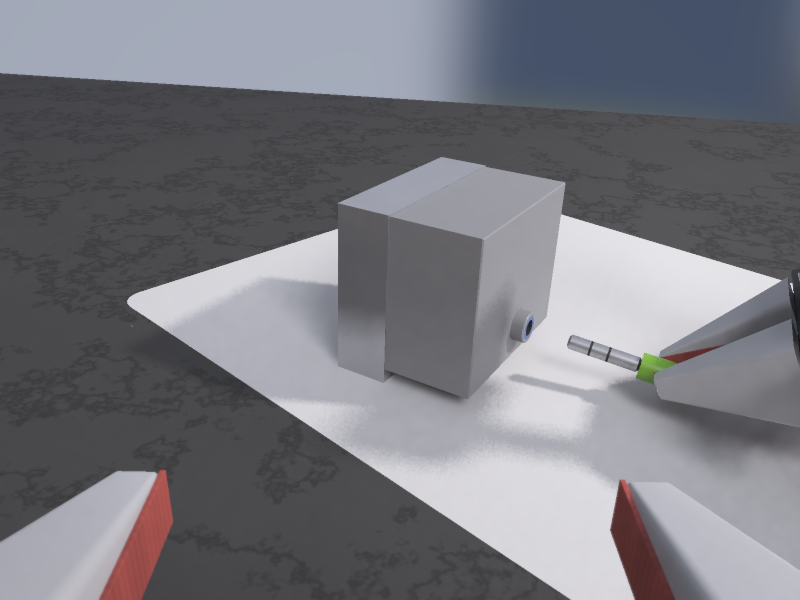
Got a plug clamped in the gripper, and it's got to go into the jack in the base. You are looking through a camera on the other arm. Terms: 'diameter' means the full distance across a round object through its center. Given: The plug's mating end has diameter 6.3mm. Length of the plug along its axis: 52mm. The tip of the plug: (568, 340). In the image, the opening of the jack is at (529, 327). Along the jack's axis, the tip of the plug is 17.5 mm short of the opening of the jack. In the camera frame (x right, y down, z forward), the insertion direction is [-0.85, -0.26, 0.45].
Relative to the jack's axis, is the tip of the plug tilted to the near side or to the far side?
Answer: Near side
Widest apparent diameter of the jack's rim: 16 px
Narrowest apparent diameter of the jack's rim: 5 px
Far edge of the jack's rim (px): (531, 328)
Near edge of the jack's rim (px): (526, 327)
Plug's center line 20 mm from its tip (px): (615, 357)
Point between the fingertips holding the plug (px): (659, 374)
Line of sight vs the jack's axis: 73°
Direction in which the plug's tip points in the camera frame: [-0.90, -0.32, 0.29]
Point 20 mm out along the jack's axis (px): (573, 341)
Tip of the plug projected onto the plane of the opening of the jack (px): (529, 329)
